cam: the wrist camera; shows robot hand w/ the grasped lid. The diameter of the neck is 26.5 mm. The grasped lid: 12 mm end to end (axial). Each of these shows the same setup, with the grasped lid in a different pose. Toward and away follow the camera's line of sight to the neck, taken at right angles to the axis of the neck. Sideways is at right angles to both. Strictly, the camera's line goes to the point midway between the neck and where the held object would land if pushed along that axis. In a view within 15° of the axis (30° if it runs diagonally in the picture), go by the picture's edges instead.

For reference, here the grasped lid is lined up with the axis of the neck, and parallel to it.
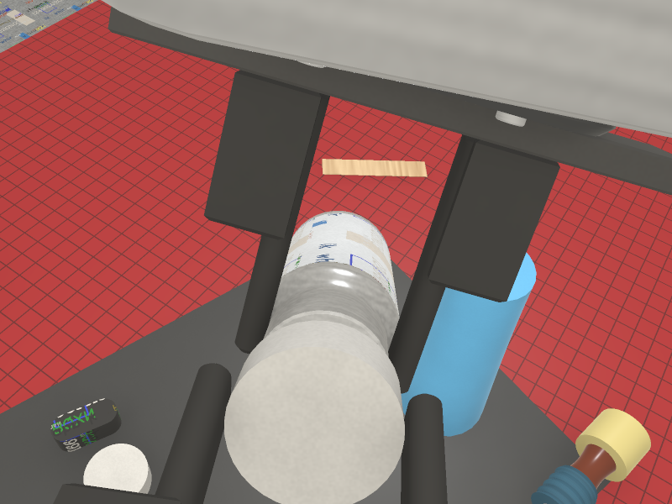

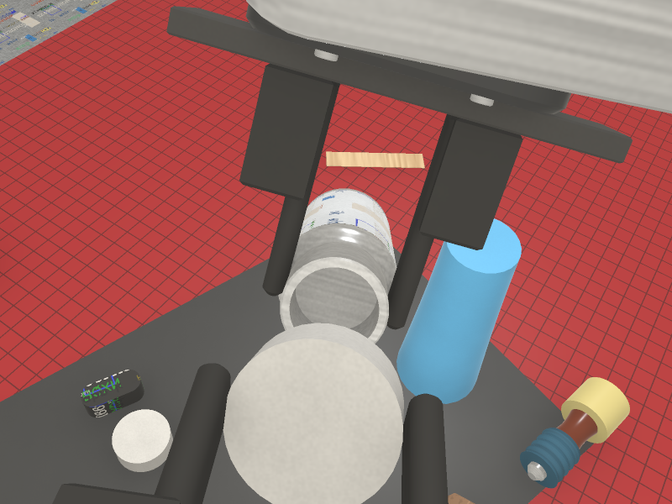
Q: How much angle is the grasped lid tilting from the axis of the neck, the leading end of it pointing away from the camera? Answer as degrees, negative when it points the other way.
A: +8
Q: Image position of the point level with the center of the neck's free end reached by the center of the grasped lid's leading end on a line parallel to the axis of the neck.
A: (332, 322)
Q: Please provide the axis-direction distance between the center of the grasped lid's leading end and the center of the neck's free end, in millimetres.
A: 42.2 mm

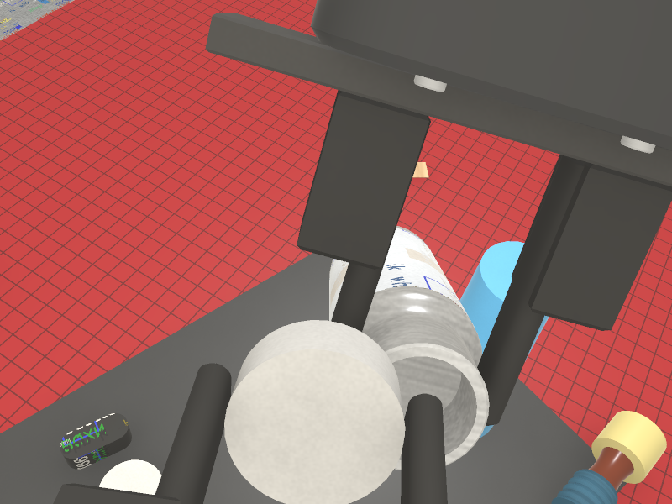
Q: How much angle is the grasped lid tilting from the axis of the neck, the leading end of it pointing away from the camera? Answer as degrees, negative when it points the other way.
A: -2
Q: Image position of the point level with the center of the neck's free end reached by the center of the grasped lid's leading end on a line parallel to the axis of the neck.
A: (318, 391)
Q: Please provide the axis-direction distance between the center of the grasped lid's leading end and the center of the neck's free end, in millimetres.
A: 1.4 mm

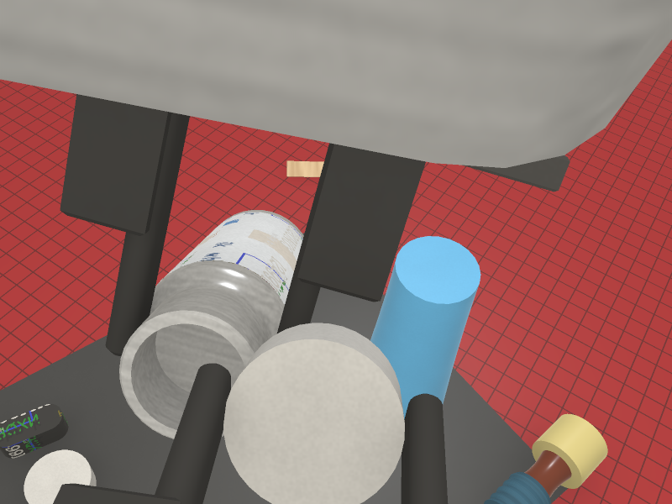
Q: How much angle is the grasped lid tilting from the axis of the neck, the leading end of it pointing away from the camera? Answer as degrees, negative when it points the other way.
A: +7
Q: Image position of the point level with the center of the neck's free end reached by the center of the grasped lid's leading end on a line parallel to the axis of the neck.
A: (320, 396)
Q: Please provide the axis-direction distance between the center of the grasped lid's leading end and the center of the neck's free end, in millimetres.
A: 2.6 mm

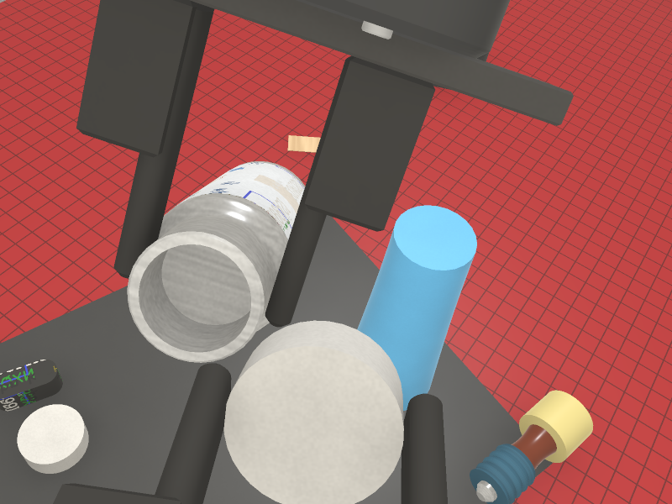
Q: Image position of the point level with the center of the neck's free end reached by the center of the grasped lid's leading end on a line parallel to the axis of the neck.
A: (323, 375)
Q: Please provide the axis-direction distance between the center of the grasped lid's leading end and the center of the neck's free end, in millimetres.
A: 9.4 mm

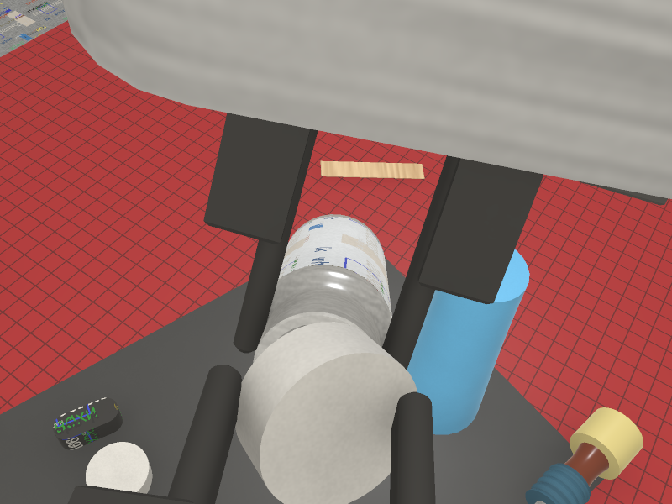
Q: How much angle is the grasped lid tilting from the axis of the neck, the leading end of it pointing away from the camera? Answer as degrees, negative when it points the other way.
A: -2
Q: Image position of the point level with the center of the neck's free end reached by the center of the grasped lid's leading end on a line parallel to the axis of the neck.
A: (317, 362)
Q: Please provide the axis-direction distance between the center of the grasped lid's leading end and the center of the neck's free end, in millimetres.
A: 15.1 mm

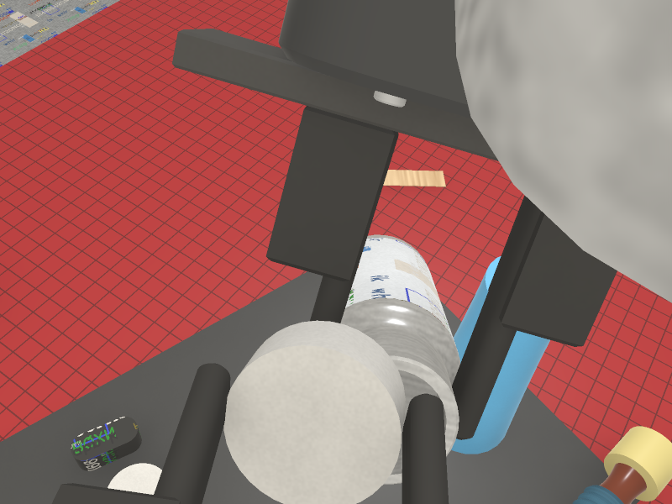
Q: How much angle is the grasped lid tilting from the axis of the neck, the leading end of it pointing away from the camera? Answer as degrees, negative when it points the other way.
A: +1
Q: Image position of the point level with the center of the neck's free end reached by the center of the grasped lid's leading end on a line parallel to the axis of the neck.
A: (324, 393)
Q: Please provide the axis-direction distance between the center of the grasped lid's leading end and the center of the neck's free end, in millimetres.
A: 1.9 mm

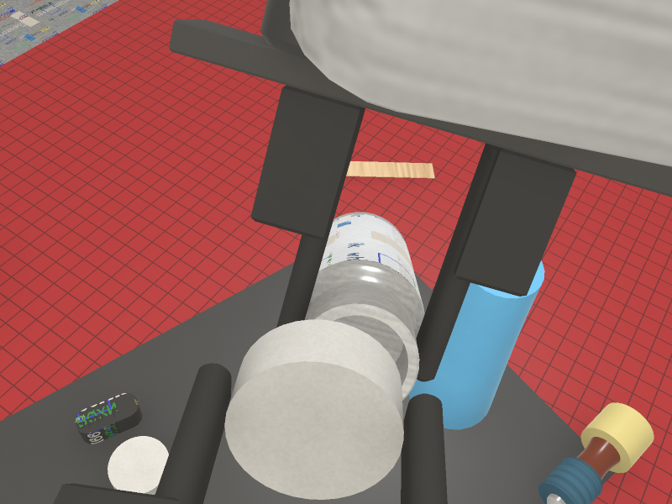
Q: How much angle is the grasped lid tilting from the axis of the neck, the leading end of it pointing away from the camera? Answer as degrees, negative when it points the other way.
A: -13
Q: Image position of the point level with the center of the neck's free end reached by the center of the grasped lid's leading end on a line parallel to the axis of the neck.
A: (325, 344)
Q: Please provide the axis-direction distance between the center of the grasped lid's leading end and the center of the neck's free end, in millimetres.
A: 20.6 mm
